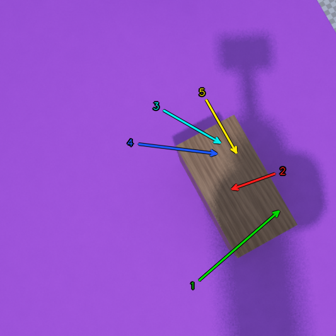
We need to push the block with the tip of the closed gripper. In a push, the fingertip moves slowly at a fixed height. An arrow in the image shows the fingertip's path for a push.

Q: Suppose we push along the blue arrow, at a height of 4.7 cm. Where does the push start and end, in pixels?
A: From (139, 144) to (216, 153)

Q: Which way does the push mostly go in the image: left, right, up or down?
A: right

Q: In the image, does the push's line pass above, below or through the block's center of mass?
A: Above it

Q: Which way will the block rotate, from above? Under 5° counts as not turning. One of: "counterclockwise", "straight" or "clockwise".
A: clockwise
